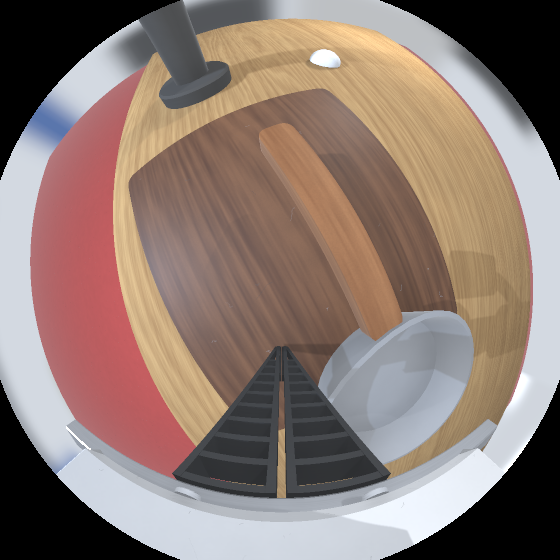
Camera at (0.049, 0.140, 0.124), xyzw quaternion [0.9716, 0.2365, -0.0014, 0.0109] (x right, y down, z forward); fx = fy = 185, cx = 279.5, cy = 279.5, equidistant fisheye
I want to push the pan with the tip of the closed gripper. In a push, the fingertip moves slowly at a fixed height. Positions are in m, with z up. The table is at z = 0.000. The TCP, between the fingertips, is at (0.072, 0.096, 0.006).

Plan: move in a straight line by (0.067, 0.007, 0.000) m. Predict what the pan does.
It slides along with almost no turn.

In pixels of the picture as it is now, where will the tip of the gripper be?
(363, 372)

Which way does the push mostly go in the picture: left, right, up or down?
right

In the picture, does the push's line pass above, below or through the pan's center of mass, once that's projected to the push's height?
Through it
